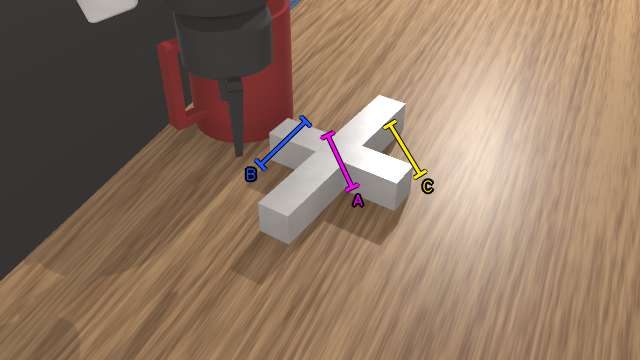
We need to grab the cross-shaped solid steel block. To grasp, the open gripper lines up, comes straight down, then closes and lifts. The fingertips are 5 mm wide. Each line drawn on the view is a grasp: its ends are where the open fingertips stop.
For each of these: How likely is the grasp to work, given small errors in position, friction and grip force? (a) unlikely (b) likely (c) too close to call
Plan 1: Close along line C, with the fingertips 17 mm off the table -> a
